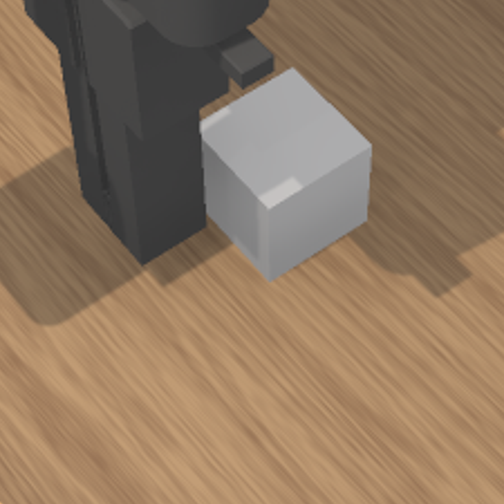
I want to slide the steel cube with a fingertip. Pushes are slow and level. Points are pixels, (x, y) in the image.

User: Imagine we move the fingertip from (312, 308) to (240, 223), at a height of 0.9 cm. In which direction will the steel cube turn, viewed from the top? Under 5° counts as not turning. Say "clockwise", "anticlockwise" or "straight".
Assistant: clockwise
